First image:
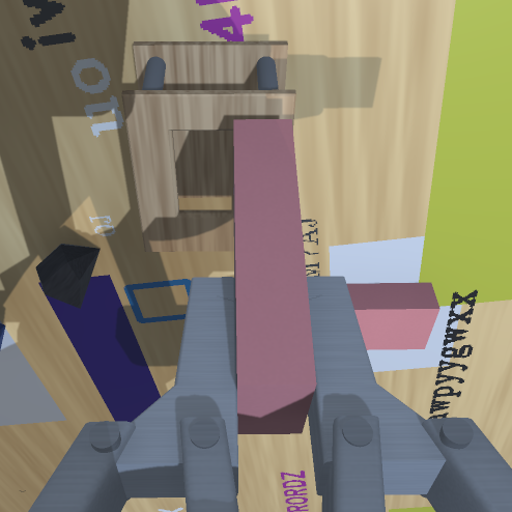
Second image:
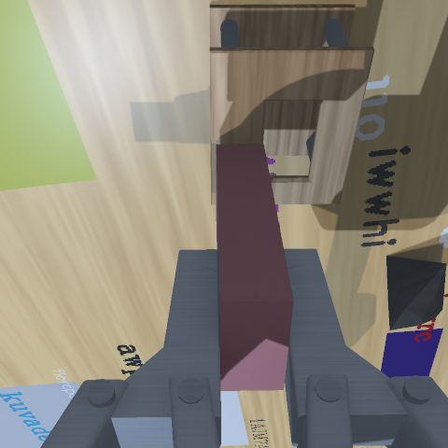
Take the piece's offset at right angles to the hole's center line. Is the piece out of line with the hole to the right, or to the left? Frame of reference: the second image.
left
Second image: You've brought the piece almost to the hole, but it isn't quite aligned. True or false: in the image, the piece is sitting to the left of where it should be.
True
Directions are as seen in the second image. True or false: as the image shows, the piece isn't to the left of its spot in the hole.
False
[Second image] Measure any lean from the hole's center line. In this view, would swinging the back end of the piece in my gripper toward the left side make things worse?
No
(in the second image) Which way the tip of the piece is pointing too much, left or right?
It points too much to the left.
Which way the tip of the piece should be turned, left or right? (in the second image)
It should be turned to the right.
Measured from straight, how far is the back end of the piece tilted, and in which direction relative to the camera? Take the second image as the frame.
10°, toward the camera
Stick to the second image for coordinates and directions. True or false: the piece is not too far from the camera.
False
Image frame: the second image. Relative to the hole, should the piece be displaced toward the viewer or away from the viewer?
Toward the viewer
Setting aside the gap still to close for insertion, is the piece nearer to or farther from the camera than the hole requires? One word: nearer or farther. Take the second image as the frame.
farther
